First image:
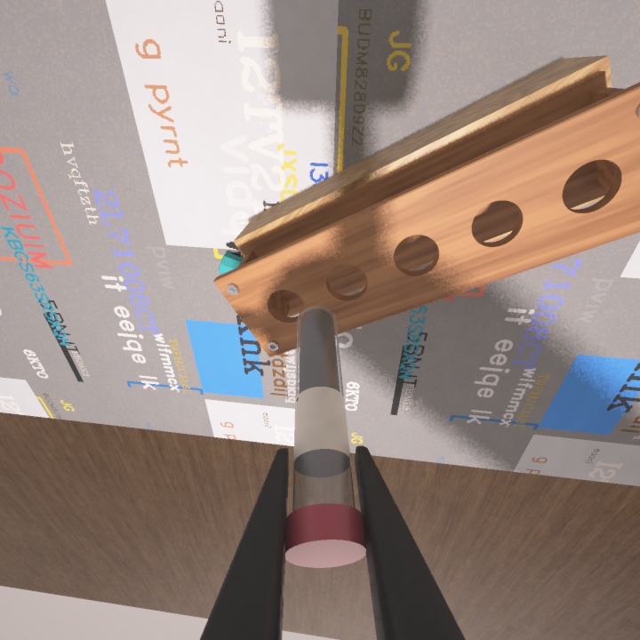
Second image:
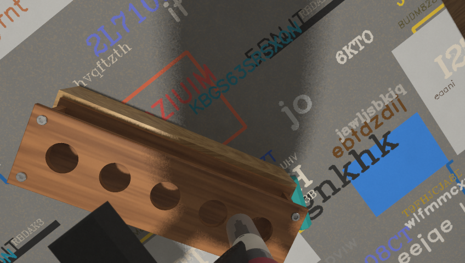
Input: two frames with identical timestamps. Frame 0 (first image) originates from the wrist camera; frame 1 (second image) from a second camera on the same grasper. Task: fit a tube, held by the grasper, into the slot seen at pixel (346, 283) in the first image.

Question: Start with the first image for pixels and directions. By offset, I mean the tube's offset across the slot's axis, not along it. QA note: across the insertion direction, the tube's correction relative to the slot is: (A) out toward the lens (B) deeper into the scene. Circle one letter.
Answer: A
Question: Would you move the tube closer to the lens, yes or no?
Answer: Yes
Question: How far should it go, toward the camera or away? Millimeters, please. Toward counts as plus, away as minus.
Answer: +9.2 mm
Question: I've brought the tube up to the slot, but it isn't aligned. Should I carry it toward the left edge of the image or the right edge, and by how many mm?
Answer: The right edge, 7.6 mm
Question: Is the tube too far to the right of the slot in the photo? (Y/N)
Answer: N
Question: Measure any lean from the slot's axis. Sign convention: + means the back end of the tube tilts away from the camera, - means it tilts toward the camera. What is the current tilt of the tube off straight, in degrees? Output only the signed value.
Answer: +4
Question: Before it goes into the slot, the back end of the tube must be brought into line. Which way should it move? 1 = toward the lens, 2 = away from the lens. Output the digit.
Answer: 1
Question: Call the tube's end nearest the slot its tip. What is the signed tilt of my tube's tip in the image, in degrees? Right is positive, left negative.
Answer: -10°
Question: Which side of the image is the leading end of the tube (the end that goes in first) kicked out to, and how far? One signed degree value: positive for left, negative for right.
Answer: 10°
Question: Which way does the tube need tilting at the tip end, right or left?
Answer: Right
